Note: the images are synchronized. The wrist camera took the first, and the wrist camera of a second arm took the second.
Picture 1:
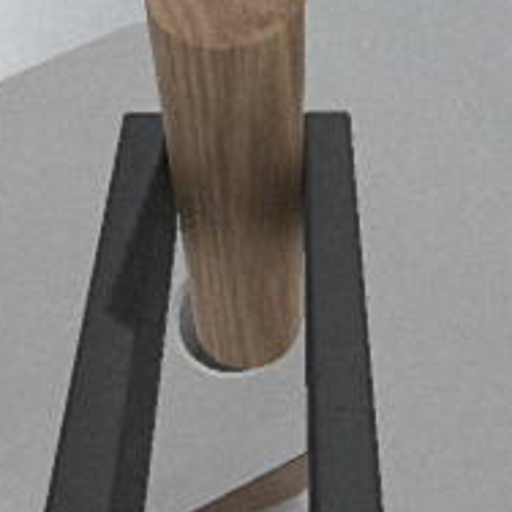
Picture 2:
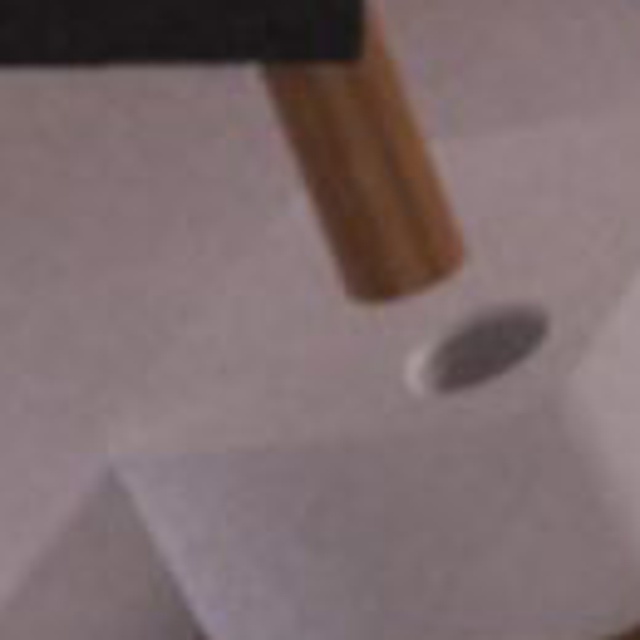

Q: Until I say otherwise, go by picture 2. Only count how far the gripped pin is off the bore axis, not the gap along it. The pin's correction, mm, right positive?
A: 2.8 mm
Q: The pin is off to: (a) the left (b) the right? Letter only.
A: a
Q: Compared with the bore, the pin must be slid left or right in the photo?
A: Right
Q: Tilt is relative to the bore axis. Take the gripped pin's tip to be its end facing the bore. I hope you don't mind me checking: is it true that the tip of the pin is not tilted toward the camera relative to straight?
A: No
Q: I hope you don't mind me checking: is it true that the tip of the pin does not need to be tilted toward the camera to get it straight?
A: Yes
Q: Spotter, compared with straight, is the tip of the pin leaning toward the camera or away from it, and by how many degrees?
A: Toward the camera, 2.8°
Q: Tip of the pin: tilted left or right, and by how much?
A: Left by 5.1°
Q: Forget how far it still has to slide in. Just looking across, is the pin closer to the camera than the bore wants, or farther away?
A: closer
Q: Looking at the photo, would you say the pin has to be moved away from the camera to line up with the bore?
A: Yes
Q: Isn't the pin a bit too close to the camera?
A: Yes
